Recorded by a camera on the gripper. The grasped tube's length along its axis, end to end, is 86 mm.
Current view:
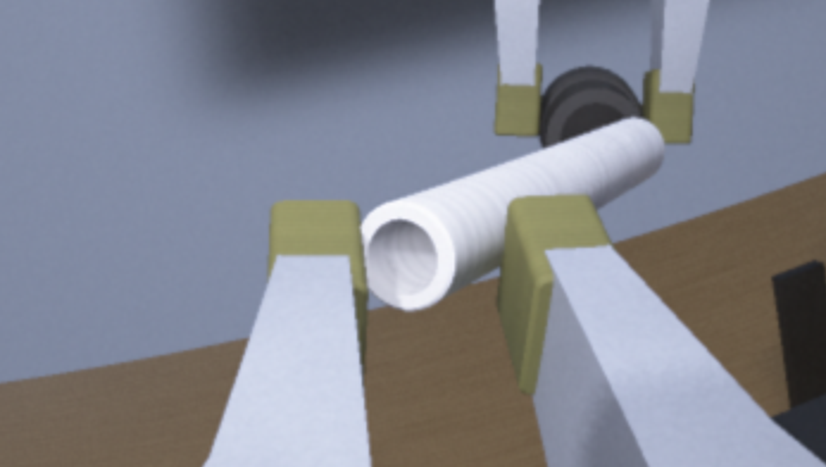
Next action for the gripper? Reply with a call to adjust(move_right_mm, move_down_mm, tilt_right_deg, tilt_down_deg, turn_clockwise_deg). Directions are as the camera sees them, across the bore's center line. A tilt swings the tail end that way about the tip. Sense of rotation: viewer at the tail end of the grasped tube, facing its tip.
adjust(-4.5, 3.8, 22, 4, 0)
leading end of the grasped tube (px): (634, 150)
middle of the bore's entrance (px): (595, 138)
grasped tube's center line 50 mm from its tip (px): (533, 198)
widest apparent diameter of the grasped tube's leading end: 64 px
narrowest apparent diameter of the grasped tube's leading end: 60 px
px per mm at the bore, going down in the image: 4.8
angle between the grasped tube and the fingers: 40°
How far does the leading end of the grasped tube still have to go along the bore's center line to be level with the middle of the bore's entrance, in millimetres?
Hard to tell when looking along the axis: roughly 23 to 46 mm. A look from the side would settle it.
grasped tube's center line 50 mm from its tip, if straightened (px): (676, 233)
